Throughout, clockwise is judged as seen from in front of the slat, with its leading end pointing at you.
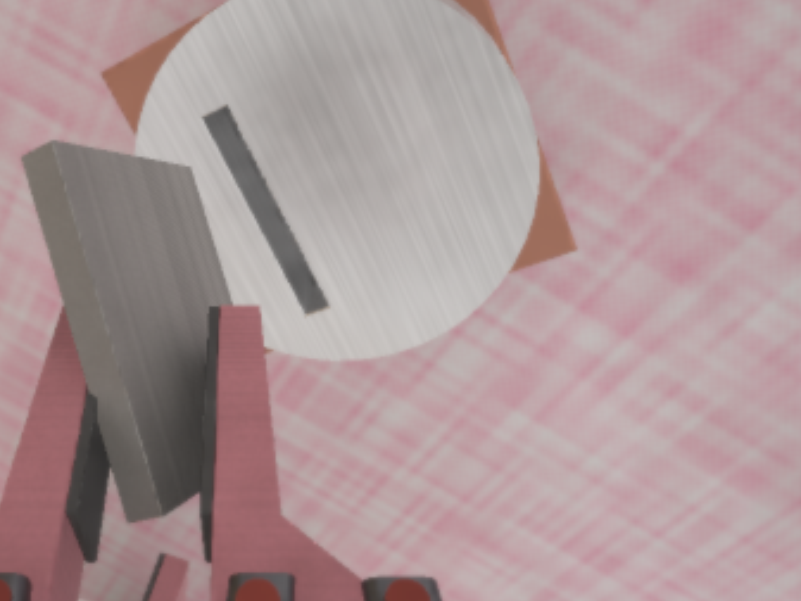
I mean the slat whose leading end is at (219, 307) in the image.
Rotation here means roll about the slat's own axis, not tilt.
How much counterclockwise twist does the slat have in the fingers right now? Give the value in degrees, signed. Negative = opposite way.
-19
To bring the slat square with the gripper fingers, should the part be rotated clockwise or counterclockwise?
counterclockwise
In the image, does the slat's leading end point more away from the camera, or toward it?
away
